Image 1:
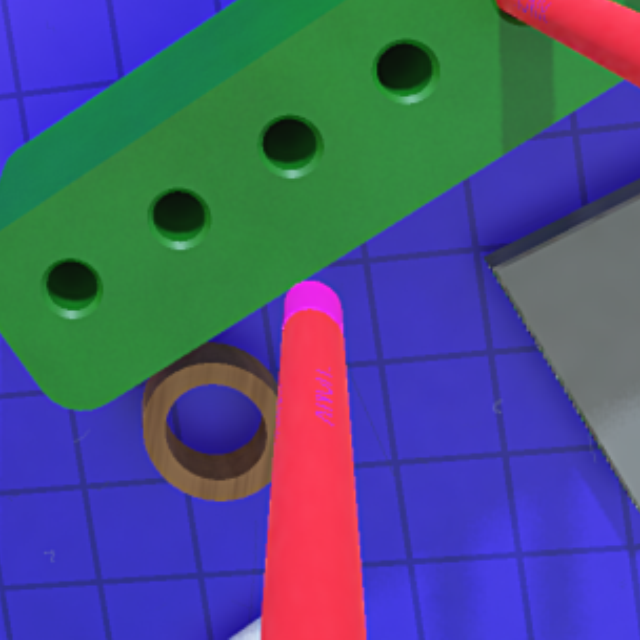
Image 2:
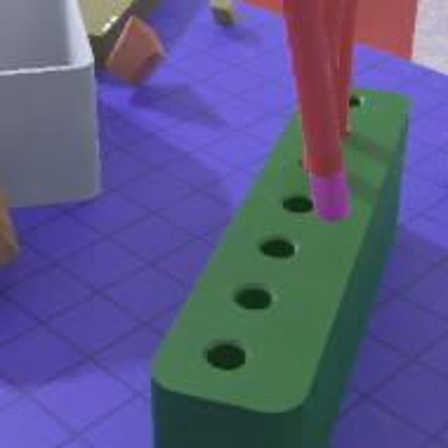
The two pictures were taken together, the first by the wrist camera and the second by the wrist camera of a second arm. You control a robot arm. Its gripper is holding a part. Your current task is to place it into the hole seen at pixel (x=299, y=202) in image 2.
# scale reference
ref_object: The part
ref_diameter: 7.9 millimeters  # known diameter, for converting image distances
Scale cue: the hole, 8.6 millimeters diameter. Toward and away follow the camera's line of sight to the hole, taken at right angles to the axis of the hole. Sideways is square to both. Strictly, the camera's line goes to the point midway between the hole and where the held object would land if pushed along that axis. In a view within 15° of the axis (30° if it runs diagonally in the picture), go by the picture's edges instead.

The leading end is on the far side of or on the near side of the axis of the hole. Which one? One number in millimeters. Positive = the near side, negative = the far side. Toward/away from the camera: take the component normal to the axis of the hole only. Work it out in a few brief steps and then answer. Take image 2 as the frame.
Image 2: leading end at (333, 214), hole at (299, 202)
Image 1: leading end at (312, 306), hole at (405, 71)
Let g be the gap along the axis, d the offset away from image 2's camera, and s the offset to the right in image 2
s ≈ 8.6 mm
In image 2 it looks -2.2 mm out along the axis: 0.85 g + 0.53 d - 0.01 s = -2.2
In image 1 it looks 33.3 mm across the axis (down is positive): -1.0 d - 0.04 s = 33.3
Solving: g = 18.5 mm, d = -33.6 mm
So: 33.6
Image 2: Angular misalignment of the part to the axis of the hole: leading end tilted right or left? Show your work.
Leading end at (333, 214)
50 mm back along its center line: (302, 11)
If it were straight, that would be at (349, 6)
The difference has a component of 47.4 px left
At about 4.96 px/mm, that's 47.4 / 4.96 = 9.6 mm
Its tail end leans asin(9.6 / 50) = 11° that way, so its leading end points right
So: Right
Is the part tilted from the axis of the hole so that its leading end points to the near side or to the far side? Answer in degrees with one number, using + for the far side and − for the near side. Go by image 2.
2
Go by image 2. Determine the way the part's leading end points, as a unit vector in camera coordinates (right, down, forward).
[0.20, 0.84, 0.51]
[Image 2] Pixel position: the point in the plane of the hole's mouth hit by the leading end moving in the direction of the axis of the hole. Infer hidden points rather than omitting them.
(328, 279)
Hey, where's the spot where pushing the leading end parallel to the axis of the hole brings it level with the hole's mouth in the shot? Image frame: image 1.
(294, 253)
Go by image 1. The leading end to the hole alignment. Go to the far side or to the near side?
Near side
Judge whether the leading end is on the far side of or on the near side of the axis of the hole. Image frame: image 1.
Far side
